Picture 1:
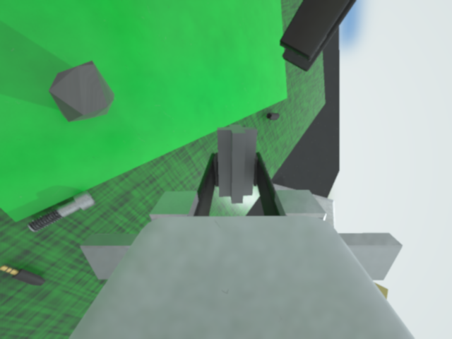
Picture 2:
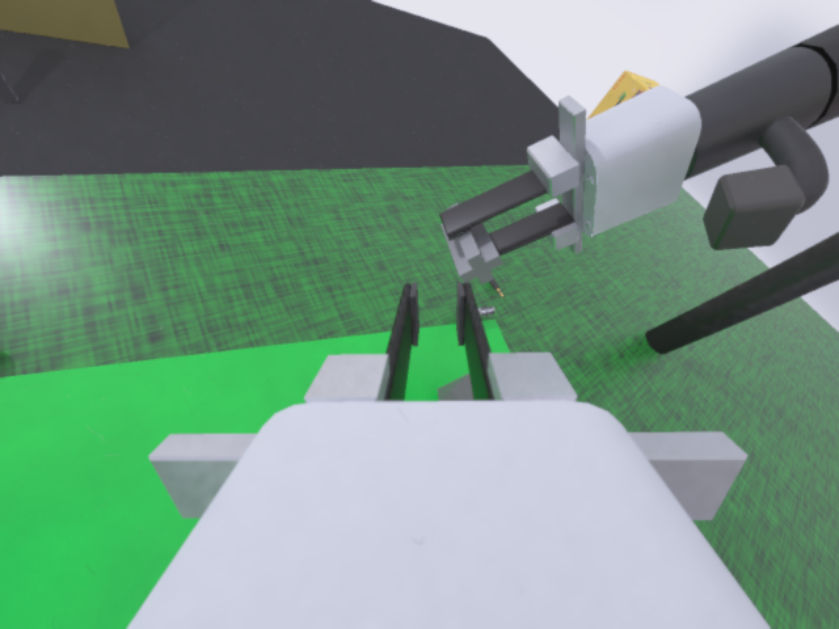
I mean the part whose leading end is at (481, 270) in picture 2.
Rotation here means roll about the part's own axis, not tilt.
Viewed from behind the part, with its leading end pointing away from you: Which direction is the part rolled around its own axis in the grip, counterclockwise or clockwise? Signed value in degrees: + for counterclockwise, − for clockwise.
-5.9
